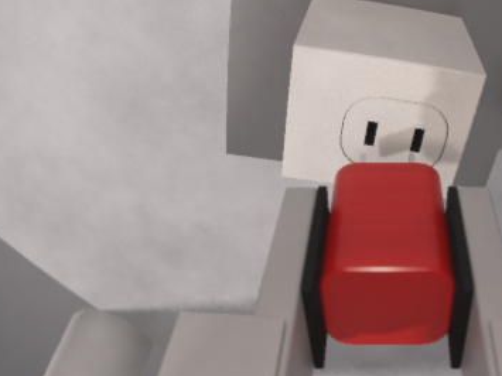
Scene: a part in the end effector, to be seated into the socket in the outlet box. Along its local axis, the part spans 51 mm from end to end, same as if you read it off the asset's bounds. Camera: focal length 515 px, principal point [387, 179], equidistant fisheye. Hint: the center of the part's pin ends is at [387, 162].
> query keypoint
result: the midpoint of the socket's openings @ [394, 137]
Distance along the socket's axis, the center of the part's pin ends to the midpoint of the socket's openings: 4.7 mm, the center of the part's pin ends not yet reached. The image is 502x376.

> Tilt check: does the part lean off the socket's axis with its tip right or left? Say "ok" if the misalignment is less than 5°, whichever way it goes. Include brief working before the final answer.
Tip at [387, 162]
50 mm back along its center line: [387, 305]
If it were straight, that would be at [391, 310]
The difference has a component of 3.5 px left
At about 5.22 px/mm, that's 3.5 / 5.22 = 0.7 mm
Its rear end leans asin(0.7 / 50) = 1° that way, so its tip points right
Final answer: ok
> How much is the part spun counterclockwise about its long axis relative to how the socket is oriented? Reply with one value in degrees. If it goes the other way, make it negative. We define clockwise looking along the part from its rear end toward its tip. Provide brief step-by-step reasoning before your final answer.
Across its tip, its midline runs from [360, 162] to [414, 162]
Matched to the socket, that would run from [361, 158] to [413, 166]
So it's rolled about 10° counterclockwise
Final answer: 10
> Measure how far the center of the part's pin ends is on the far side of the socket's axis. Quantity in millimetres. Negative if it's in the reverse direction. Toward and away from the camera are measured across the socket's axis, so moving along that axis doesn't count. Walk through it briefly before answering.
Tip at [387, 162], socket at [394, 137]
Gap along the axis ≈ 4.7 mm
Pushed straight in, it lands at [387, 152]
Its miss has a component of 15.1 px farther from the camera
Scale that way ≈ 3.1 px/mm
Offset = 15.1 / 3.1 = 4.9 mm
Final answer: 4.9
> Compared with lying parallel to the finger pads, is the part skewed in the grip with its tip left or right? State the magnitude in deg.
0°
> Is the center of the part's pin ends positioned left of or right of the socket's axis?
Left
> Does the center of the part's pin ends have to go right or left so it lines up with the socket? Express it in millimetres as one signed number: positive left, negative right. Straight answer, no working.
-2.0
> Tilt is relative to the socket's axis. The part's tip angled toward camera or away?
away
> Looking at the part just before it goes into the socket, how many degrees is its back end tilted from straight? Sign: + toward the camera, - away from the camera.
+2°
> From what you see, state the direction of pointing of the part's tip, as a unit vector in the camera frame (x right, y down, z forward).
[0.00, -0.57, 0.82]
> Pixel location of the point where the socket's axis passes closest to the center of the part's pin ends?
[394, 146]
